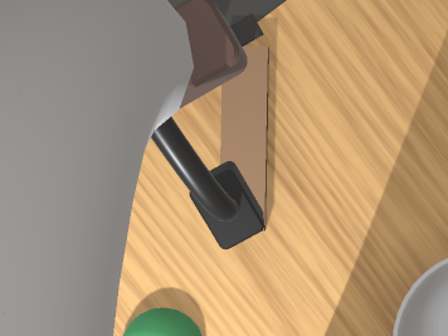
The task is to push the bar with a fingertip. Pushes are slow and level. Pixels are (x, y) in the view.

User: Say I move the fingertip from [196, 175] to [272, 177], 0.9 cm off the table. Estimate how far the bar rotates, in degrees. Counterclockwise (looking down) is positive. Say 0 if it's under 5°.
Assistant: 33
